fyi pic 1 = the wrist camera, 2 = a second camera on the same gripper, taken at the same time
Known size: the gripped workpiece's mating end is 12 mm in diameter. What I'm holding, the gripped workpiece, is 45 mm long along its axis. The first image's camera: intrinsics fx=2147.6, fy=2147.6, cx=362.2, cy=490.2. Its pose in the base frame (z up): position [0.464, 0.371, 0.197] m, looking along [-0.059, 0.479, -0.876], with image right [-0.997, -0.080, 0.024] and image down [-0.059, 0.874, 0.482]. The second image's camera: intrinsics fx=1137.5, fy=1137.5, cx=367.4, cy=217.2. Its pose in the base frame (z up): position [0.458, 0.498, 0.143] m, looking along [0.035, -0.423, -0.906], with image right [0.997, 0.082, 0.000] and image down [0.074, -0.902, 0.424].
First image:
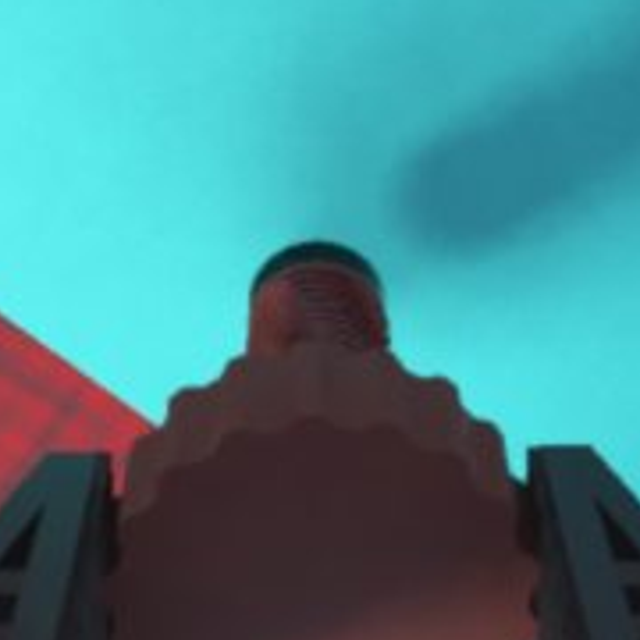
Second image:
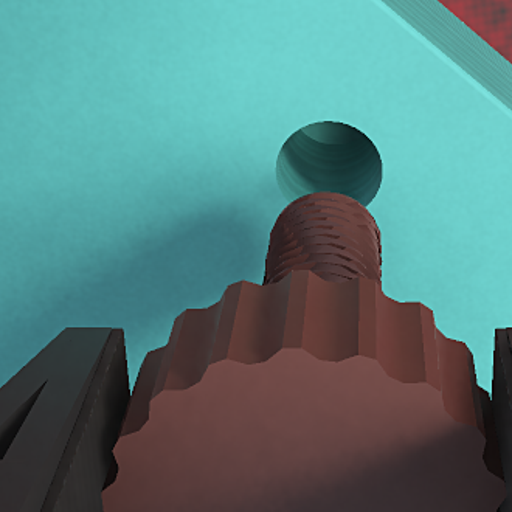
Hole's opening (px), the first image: [317, 304]
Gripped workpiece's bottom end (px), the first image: [317, 324]
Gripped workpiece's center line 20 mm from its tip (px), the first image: [319, 434]
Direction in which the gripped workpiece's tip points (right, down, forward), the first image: [-0.02, -0.48, 0.88]
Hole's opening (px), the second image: [329, 171]
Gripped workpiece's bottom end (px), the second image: [325, 239]
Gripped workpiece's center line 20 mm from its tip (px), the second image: [318, 337]
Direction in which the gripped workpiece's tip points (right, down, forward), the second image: [0.00, -0.42, 0.91]
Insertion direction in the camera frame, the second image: [0.00, -0.42, 0.91]
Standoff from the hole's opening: 11 mm
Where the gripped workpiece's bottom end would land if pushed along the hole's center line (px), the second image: [329, 197]
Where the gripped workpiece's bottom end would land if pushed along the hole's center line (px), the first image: [317, 271]
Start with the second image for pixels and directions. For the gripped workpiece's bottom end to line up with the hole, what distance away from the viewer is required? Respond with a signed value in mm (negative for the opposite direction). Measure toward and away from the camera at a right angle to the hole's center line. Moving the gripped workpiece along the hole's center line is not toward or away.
-3
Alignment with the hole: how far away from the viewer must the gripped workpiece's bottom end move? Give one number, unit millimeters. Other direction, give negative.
-3
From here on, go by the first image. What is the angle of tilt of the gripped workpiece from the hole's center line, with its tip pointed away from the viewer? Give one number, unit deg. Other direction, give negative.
0
